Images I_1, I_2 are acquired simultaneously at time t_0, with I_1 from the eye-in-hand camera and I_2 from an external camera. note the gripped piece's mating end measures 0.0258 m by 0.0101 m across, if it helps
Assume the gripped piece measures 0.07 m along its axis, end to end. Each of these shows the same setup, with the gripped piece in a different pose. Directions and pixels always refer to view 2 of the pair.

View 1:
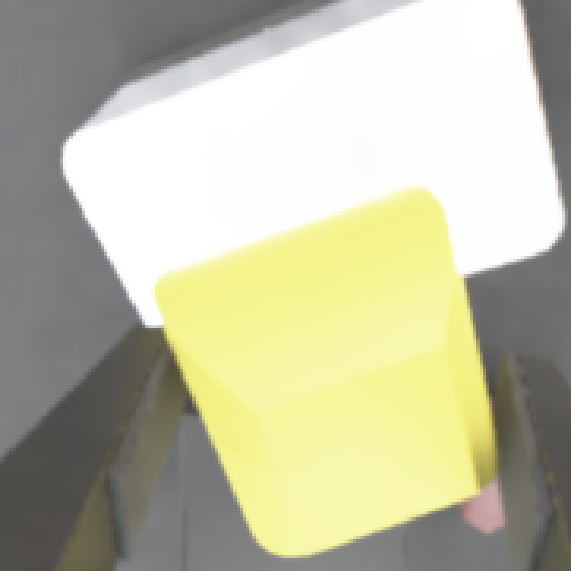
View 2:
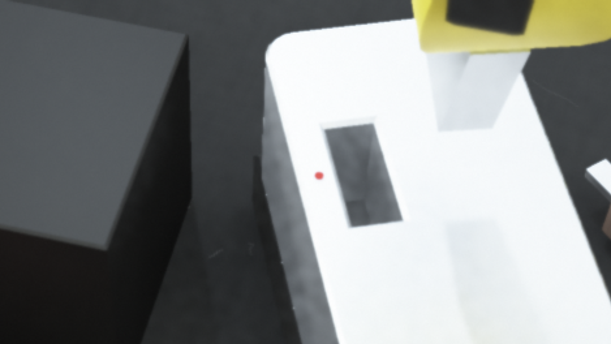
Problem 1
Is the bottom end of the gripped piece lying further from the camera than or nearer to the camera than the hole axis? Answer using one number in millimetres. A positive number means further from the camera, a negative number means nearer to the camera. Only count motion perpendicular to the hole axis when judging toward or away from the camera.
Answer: 4
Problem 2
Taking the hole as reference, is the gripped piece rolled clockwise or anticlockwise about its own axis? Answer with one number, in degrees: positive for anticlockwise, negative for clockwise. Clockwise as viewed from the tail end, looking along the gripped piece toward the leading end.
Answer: -4
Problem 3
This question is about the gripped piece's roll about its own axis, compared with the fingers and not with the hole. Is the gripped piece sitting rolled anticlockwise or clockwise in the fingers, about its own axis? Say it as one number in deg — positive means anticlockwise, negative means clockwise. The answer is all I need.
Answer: 21
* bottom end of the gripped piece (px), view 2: (453, 71)
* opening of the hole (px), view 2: (363, 170)

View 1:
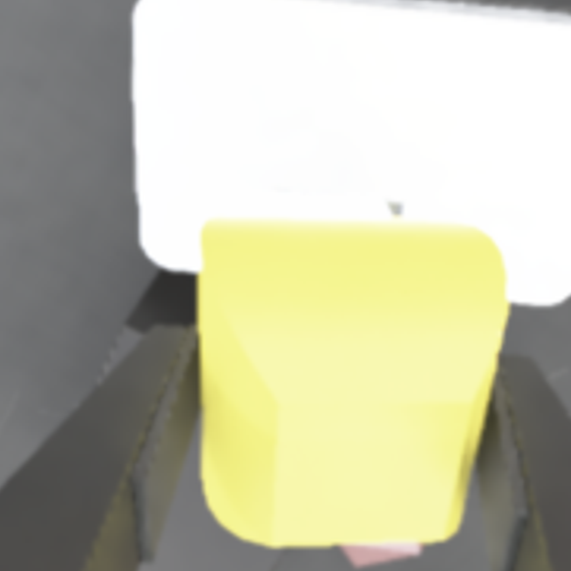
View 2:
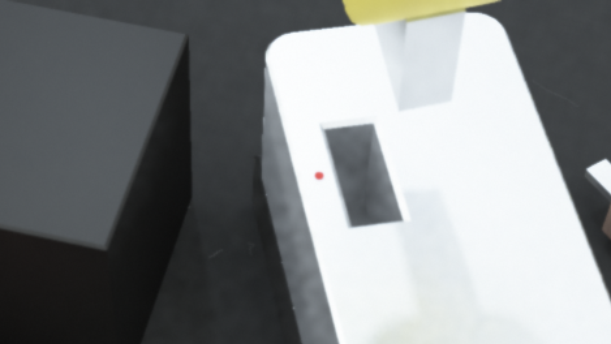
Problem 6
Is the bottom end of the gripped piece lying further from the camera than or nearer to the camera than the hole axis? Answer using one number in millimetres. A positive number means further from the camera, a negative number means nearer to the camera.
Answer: 8
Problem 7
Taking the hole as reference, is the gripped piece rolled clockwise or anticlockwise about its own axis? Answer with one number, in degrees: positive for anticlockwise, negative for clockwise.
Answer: 1
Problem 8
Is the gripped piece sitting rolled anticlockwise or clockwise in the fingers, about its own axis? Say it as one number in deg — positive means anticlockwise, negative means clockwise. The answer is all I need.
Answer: -1
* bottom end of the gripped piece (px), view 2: (408, 52)
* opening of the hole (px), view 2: (363, 170)
